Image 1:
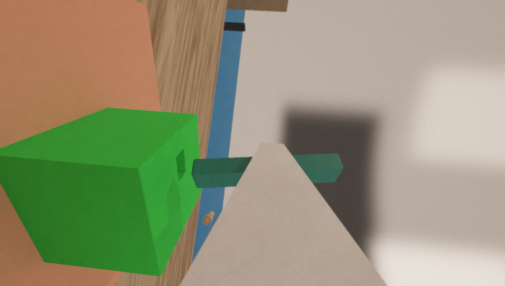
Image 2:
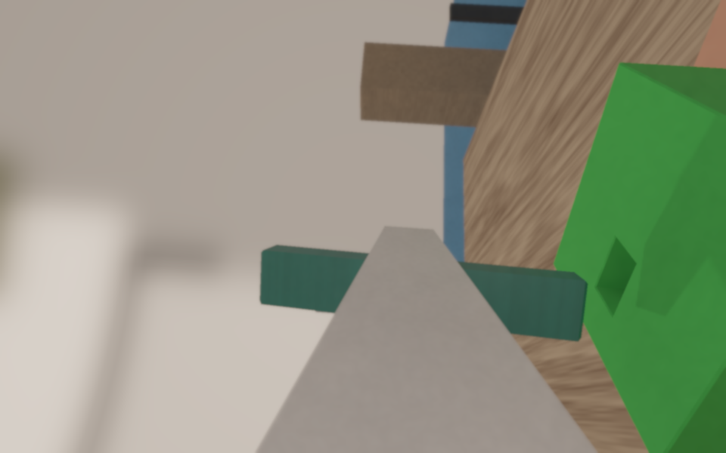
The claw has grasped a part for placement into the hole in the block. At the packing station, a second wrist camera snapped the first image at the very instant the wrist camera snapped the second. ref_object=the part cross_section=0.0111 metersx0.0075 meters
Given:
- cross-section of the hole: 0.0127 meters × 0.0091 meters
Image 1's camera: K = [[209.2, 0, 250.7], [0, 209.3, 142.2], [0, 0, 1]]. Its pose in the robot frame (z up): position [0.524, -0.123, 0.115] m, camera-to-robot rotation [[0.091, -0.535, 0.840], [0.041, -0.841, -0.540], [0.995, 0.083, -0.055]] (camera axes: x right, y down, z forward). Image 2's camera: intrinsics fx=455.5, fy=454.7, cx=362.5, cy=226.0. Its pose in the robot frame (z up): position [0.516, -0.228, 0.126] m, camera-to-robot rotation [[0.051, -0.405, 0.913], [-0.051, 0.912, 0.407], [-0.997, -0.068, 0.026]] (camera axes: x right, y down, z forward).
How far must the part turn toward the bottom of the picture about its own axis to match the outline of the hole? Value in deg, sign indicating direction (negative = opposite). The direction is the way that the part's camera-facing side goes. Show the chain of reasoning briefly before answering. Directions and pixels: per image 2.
Across its tip, its midline runs from (576, 331) to (582, 279)
Matched to the hole, that would run from (574, 325) to (585, 284)
So it's rolled about 25° toward the top of the picture
Final answer: 25

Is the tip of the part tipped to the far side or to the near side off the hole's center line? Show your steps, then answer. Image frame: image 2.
If it were straight, the part would be seen about 66° from end-on
It's seen about 74° from end-on
Its tail end leans 74 - 66 = 8° to the far side, so its tip points to the near side
Final answer: Near side

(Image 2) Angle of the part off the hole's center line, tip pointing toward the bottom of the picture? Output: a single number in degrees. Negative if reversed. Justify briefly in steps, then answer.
Tip at (579, 306)
50 mm back along its center line: (317, 278)
If it were straight, that would be at (309, 286)
The difference has a component of 7.6 px toward the top of the picture
At about 5.16 px/mm, that's 7.6 / 5.16 = 1.5 mm
Its tail end leans asin(1.5 / 50) = 2° that way, so its tip points toward the bottom of the picture
Final answer: 2

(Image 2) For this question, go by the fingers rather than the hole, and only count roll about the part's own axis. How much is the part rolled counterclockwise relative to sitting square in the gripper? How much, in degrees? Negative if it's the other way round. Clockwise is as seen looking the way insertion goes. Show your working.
Across its tip, its midline runs from (576, 331) to (582, 279)
Square in the fingers, that would run from (574, 326) to (585, 283)
So it's rolled about 21° counterclockwise
Final answer: 21

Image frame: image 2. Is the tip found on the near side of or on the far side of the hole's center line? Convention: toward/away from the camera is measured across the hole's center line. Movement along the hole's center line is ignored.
Near side

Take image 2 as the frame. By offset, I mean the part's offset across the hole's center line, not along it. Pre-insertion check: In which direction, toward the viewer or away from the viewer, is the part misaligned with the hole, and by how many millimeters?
Toward the viewer, 5.7 mm

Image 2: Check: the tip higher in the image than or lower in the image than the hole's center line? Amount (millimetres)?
6.1 mm lower
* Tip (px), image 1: (194, 174)
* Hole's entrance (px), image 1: (181, 164)
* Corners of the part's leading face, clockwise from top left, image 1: (193, 161), (197, 173), (196, 186), (191, 174)
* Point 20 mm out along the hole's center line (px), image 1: (224, 168)
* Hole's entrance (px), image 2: (613, 276)
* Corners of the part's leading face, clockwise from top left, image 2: (578, 276), (587, 283), (581, 337), (572, 326)
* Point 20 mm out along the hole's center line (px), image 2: (511, 269)
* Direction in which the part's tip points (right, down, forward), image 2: [0.98, 0.08, -0.18]
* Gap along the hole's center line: 9.1 mm
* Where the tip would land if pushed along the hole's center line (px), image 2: (629, 309)
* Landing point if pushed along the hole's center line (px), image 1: (173, 172)

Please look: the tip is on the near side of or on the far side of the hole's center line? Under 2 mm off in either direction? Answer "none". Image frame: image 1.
Near side
